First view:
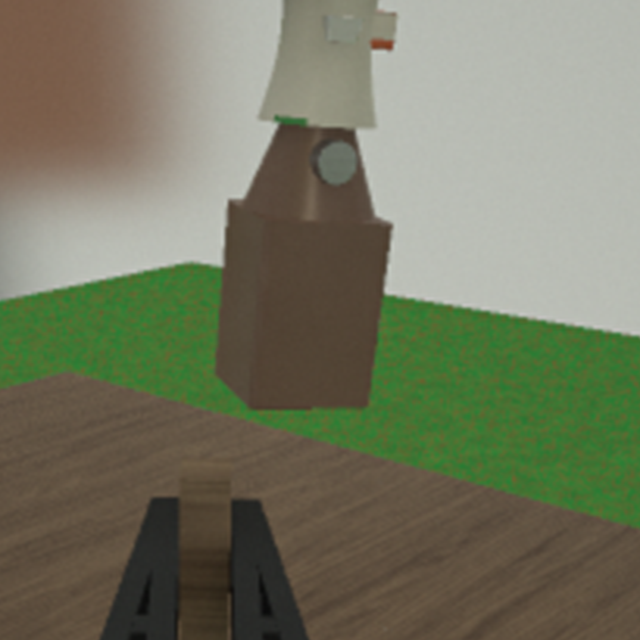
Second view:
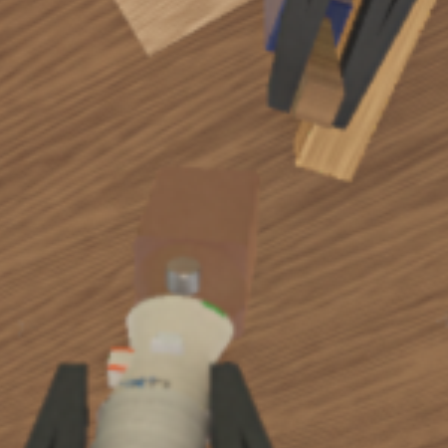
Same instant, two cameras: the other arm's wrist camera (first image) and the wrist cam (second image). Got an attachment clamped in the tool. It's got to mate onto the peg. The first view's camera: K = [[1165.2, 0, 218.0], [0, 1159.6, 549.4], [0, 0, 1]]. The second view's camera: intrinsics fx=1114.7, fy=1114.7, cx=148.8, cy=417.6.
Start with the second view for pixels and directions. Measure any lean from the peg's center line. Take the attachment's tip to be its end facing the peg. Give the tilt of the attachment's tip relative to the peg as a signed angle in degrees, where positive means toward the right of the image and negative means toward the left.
+5°
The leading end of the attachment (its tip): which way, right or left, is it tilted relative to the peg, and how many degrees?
Right, 5°
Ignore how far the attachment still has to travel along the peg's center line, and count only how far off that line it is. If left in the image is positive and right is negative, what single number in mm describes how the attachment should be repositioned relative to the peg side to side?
-19 mm
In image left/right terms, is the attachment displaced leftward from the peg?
Yes
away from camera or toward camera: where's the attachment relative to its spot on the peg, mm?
away from camera, 18 mm
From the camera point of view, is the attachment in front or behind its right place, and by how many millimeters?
Behind, 18 mm
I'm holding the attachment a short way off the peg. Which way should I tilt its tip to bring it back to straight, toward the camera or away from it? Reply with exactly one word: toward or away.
away
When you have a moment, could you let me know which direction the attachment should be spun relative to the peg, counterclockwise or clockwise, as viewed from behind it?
Clockwise
